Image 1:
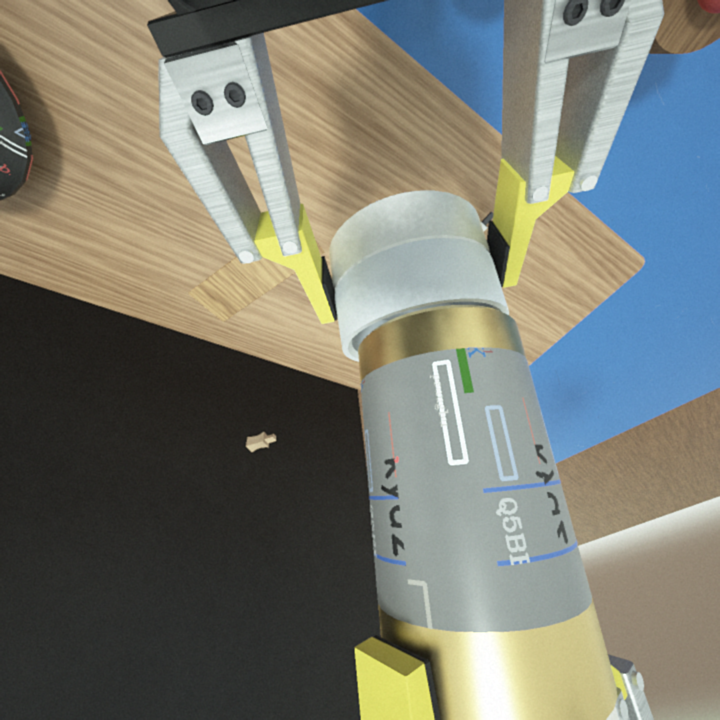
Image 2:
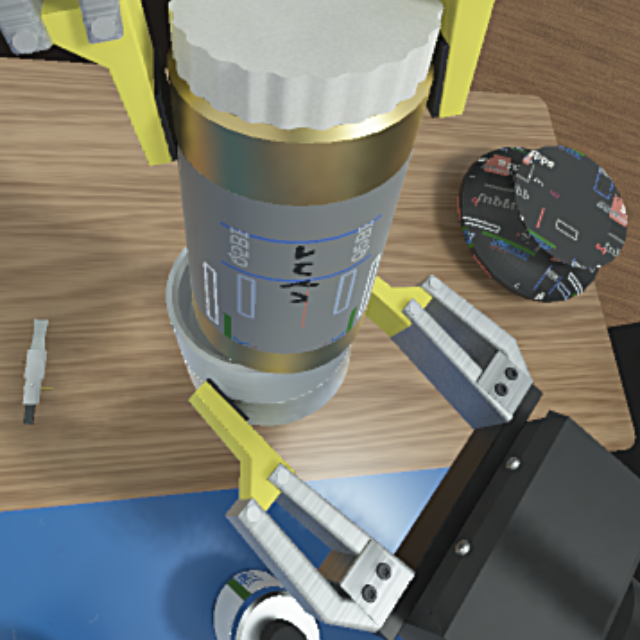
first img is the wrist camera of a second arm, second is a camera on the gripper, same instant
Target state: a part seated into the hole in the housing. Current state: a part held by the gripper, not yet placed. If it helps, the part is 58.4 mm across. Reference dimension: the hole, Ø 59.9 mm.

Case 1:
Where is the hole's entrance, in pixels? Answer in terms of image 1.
[423, 338]

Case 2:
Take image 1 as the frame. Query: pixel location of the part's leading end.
[434, 340]

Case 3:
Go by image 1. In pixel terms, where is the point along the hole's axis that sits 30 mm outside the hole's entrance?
[439, 409]

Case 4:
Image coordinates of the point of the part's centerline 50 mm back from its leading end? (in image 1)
[458, 481]

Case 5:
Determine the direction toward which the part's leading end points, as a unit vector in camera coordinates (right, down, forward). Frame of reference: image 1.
[-0.09, -0.93, 0.36]

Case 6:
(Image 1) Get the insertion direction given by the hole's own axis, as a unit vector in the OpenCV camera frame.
[-0.16, -0.94, 0.30]

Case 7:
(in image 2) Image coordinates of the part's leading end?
[277, 297]

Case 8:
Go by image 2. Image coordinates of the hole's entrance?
[258, 285]

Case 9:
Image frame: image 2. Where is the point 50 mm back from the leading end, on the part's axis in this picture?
[285, 199]

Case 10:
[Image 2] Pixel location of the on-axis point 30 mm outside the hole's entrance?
[251, 233]

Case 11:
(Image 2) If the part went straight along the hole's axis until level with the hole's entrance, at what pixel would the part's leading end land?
[278, 306]

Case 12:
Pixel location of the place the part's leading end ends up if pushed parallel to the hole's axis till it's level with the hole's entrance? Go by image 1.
[431, 327]

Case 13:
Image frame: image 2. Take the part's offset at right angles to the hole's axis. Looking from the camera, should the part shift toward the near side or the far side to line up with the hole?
Far side

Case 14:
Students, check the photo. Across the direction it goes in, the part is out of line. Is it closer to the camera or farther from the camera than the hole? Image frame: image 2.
Closer

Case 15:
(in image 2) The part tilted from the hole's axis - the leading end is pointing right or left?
left

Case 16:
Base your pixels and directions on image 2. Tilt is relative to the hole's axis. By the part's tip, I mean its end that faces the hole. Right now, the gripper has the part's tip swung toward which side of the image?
Left

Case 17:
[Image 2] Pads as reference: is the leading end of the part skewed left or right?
left

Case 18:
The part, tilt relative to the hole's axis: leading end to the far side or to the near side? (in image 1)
far side

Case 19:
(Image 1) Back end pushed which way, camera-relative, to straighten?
Away from the camera.
